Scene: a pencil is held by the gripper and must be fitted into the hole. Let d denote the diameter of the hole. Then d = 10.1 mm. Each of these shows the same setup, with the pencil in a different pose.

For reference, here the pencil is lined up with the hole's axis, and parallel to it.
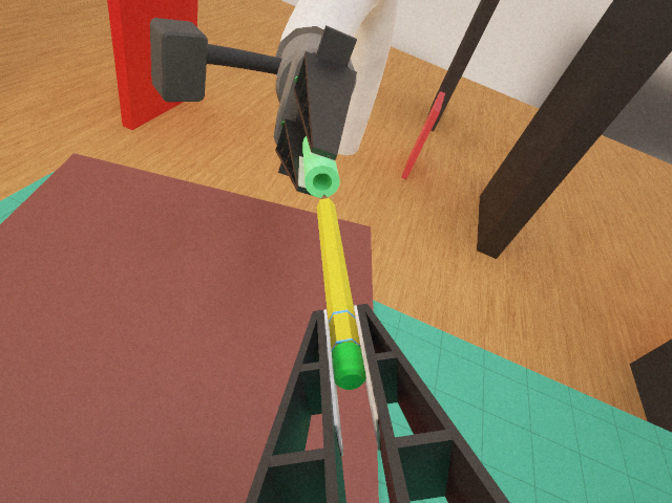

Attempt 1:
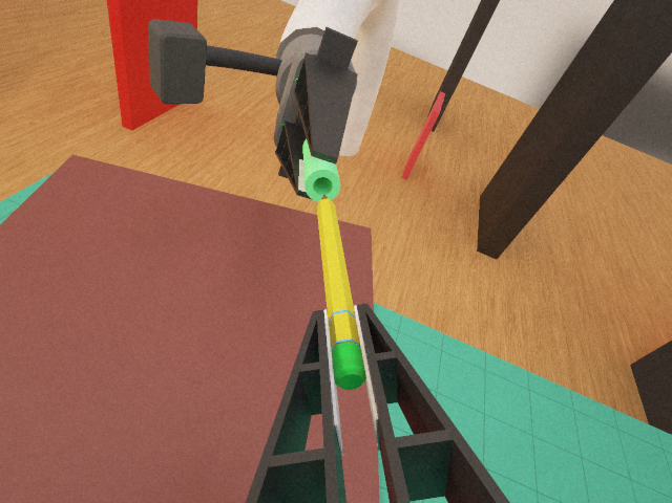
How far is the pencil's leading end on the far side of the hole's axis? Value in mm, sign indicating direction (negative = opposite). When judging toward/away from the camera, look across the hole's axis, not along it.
-0.3

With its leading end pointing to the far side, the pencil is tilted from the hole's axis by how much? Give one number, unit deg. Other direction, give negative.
0

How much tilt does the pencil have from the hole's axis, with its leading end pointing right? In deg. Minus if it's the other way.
0
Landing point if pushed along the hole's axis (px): [322, 185]
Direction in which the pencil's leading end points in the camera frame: [-0.09, -0.57, 0.81]
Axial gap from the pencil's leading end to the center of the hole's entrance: 10.8 mm

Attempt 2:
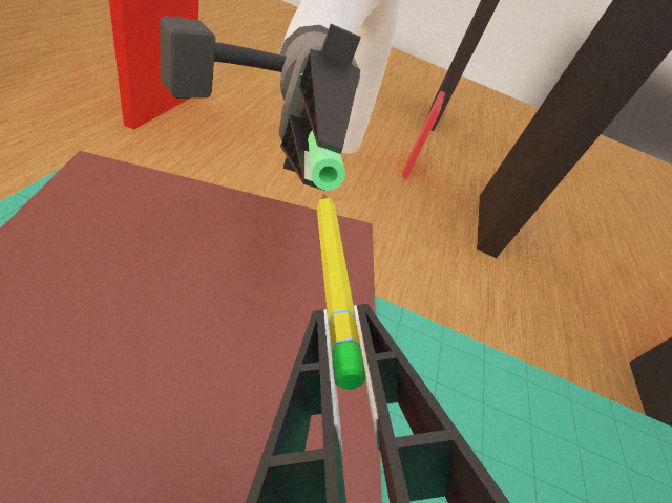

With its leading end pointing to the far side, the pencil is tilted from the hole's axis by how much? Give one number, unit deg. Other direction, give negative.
0

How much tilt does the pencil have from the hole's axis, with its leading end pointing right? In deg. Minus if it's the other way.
0
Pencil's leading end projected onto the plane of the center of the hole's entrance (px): [321, 175]
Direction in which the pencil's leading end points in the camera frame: [-0.09, -0.57, 0.81]
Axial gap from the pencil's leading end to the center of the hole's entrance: 23.0 mm

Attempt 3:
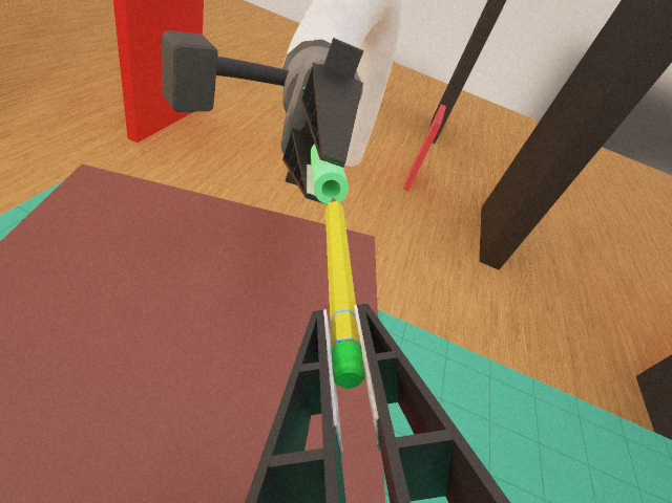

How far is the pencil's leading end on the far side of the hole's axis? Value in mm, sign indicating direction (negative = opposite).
-1.4

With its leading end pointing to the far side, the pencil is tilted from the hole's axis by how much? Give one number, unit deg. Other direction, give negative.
0

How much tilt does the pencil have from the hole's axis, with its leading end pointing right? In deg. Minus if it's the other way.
2
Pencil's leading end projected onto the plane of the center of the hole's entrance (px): [331, 186]
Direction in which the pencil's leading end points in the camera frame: [-0.05, -0.56, 0.83]
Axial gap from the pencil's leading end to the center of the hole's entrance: 14.8 mm

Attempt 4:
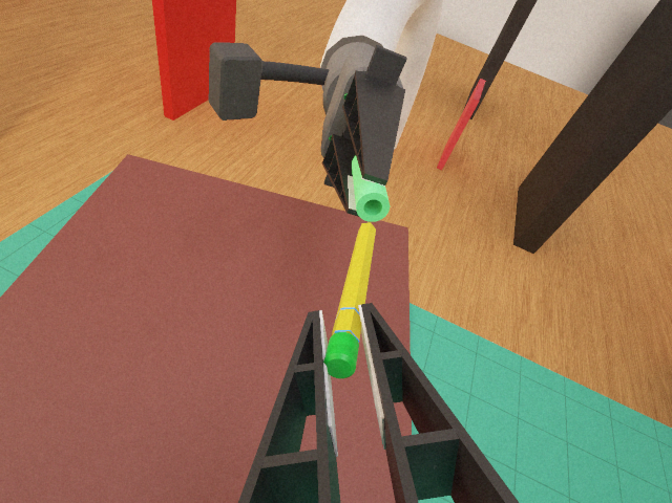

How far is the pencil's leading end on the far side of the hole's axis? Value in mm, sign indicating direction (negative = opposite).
-1.2

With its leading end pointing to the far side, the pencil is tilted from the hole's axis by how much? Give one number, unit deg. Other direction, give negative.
14

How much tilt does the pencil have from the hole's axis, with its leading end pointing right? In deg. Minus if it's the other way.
7
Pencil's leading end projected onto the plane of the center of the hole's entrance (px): [366, 206]
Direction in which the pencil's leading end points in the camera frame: [0.14, -0.42, 0.90]
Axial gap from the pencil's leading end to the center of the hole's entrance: 15.4 mm

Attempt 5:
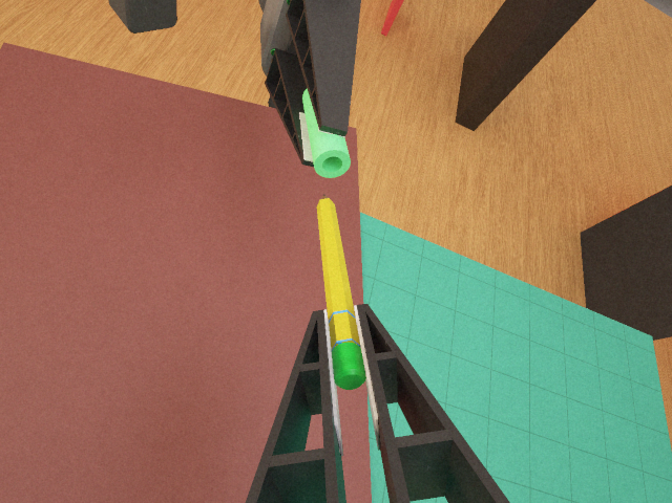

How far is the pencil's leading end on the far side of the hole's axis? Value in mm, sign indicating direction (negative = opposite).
6.2

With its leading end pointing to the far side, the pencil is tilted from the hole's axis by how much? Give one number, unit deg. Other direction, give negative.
21

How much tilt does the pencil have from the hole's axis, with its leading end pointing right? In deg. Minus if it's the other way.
1
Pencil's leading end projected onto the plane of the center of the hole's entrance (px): [320, 176]
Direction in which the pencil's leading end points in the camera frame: [-0.09, -0.57, 0.81]
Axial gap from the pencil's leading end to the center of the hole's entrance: 13.2 mm

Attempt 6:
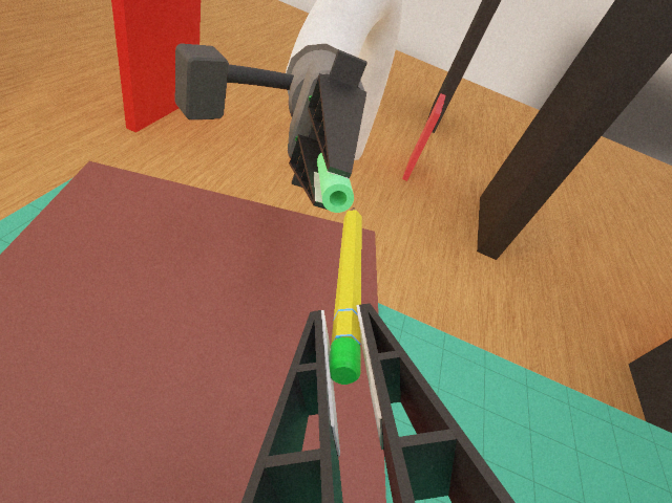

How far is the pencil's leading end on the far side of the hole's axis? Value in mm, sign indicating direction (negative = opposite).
-6.9

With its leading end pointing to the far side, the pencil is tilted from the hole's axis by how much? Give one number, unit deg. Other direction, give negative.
7

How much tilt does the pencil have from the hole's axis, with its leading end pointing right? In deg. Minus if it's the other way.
7
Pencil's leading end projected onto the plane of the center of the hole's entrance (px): [347, 185]
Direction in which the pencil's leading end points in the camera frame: [0.06, -0.50, 0.86]
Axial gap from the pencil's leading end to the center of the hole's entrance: 26.8 mm

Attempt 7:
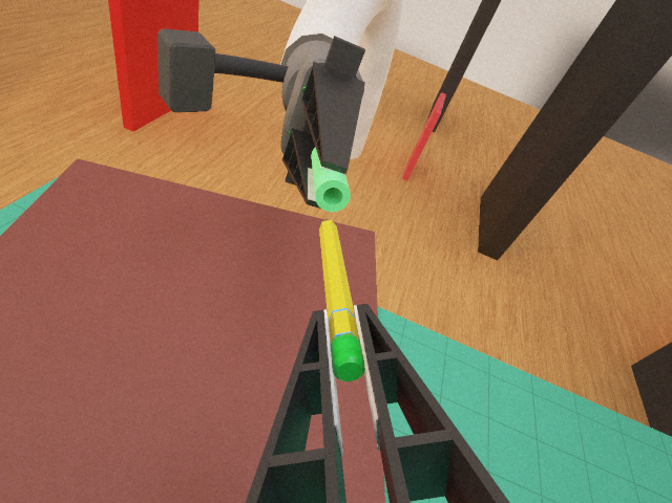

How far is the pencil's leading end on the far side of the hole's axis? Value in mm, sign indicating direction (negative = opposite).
7.4

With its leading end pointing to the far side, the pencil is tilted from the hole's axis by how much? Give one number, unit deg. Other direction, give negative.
9
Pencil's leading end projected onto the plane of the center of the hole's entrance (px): [325, 210]
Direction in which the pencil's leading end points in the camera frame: [-0.08, -0.44, 0.89]
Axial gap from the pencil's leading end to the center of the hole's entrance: 9.5 mm
